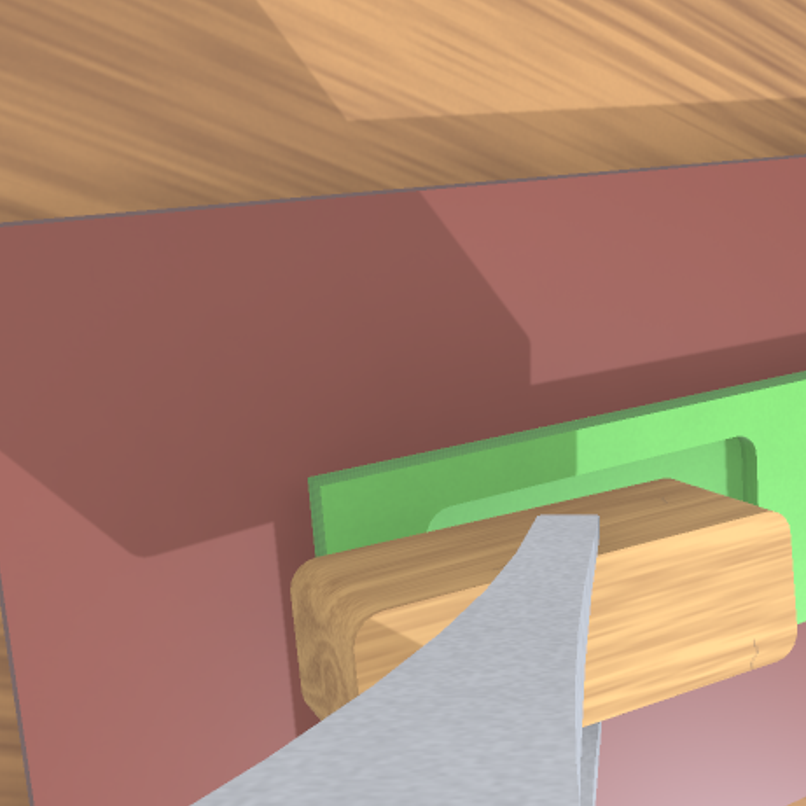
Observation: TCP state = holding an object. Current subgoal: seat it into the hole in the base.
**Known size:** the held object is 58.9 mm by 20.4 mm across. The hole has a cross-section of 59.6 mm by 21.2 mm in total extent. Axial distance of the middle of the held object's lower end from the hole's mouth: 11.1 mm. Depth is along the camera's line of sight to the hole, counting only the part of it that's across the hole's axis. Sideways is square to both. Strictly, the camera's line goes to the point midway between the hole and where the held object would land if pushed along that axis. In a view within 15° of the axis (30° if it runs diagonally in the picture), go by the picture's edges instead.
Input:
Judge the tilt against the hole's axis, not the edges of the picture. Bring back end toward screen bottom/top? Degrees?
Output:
Toward screen bottom, 2°

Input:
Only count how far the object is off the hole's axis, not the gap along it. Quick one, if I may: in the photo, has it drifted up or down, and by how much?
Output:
Down, 13.5 mm

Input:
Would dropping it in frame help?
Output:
No

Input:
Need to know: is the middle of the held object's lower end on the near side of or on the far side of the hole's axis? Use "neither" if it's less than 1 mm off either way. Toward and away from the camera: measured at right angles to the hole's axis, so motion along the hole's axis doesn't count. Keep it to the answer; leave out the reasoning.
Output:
near side

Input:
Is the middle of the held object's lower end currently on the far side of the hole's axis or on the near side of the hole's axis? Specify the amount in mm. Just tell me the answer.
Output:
18.2 mm to the near side

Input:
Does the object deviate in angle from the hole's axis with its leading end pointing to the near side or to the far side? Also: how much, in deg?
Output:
5 degrees to the far side

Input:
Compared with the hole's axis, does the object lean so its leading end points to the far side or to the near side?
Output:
far side

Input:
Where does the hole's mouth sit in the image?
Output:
(608, 533)

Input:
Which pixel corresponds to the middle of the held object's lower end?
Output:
(510, 586)

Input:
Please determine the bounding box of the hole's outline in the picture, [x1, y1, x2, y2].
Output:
[424, 431, 760, 652]

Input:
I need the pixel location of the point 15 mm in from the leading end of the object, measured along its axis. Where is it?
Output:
(558, 614)

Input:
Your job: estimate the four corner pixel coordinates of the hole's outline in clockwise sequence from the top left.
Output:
(424, 512), (755, 431), (760, 551), (435, 652)

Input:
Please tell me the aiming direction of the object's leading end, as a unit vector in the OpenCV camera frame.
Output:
[-0.54, -0.05, 0.84]

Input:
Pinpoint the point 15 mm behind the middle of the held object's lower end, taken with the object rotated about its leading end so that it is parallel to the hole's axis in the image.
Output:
(563, 621)

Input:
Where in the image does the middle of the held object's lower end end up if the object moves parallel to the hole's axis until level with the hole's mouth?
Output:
(475, 563)
